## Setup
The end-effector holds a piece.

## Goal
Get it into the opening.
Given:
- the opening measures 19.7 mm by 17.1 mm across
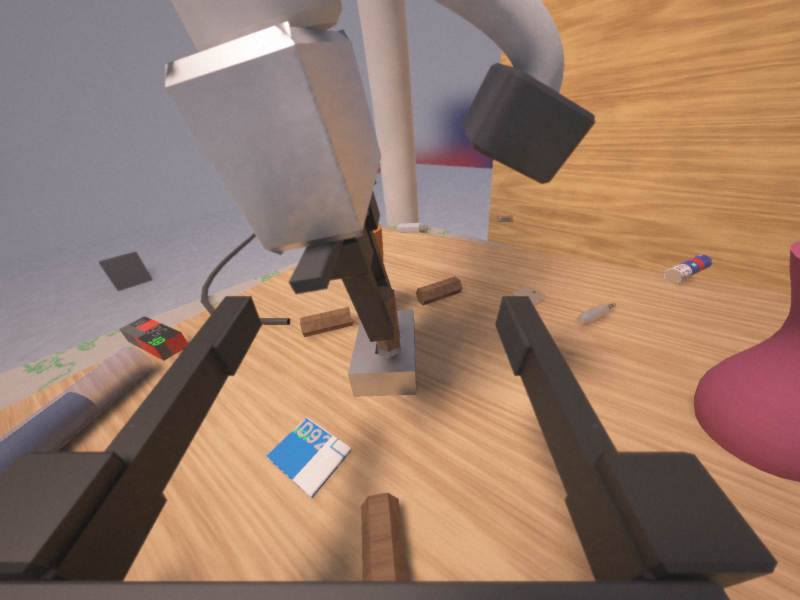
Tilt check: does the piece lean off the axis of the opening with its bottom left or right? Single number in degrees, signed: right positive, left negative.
1

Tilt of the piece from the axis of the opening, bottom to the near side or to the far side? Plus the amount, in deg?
far side, 9°

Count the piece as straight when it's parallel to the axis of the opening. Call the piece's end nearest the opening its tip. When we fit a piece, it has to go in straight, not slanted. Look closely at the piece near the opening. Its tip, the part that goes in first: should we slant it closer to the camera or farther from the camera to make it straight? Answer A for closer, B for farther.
A

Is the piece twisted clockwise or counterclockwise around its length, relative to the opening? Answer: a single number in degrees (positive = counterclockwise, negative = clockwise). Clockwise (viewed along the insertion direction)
-1

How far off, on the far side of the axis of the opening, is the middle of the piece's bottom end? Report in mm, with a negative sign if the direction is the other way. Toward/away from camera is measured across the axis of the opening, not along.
0.6
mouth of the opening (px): (388, 347)
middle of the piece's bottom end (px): (389, 342)
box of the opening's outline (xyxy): [375, 338, 400, 357]
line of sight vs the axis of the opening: 49°
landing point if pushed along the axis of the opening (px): (389, 347)
